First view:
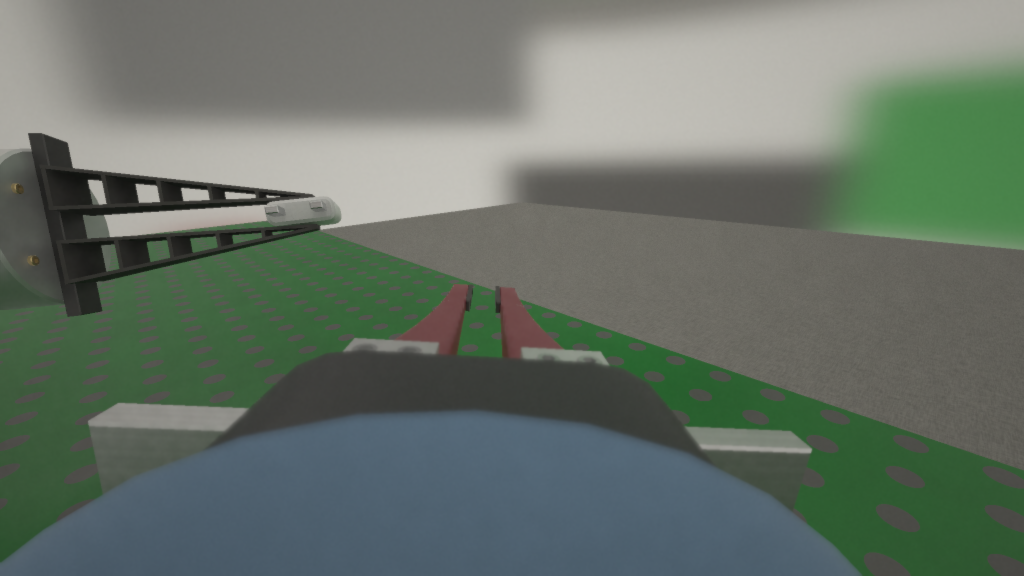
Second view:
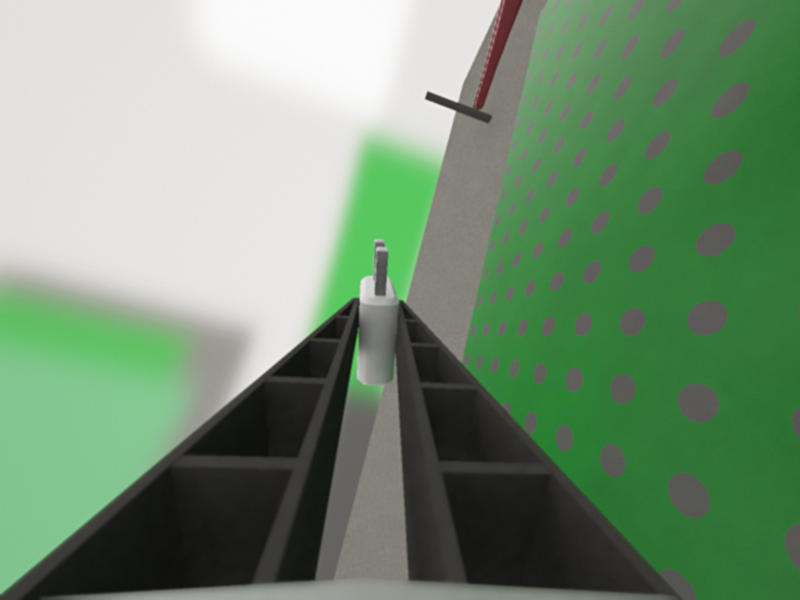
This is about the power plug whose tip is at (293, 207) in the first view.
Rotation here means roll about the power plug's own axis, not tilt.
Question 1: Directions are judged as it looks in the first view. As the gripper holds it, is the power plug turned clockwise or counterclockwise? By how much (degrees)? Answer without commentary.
counterclockwise, 3°

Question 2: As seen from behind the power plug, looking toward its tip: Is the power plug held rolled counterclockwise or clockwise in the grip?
clockwise
